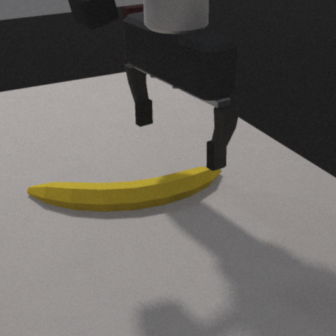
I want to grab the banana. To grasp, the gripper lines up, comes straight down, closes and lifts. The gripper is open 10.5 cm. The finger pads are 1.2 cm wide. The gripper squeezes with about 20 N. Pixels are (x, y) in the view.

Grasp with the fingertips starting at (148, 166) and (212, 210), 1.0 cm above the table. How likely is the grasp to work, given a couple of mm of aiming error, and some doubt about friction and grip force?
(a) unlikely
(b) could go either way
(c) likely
b
